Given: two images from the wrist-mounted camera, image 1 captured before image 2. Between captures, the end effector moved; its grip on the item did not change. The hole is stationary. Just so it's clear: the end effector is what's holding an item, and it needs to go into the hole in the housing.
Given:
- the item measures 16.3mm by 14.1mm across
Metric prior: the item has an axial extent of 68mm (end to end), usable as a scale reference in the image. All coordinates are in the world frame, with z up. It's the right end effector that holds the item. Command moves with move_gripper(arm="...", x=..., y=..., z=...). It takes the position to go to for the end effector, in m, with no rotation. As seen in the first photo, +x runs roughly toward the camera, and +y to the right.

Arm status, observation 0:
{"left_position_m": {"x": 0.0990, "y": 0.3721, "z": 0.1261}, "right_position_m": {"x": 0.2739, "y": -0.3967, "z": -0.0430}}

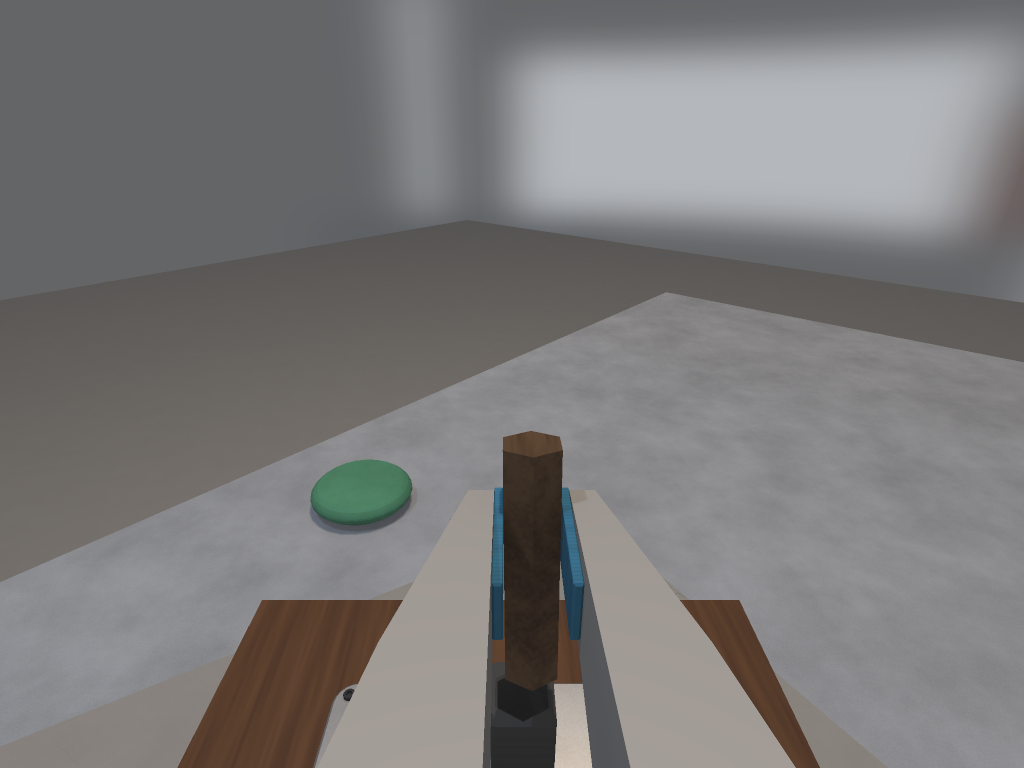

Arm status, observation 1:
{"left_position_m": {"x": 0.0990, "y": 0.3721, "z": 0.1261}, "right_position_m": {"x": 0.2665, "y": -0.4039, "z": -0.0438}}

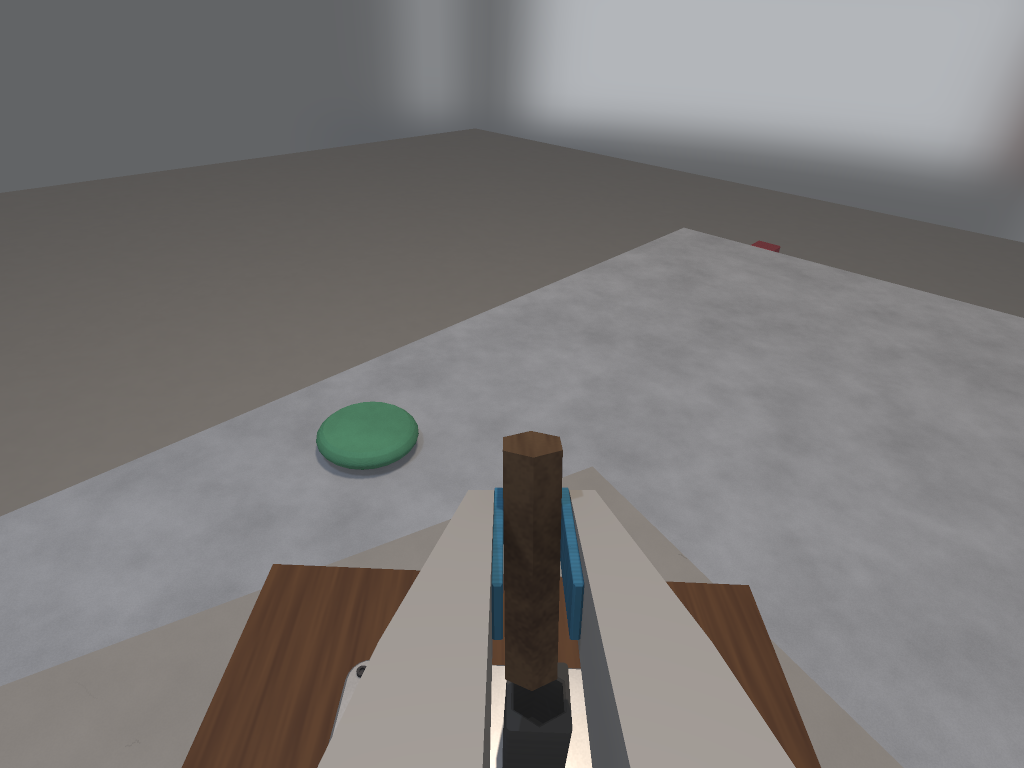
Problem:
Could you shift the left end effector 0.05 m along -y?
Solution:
move_gripper(arm="left", x=0.0990, y=0.3221, z=0.1261)
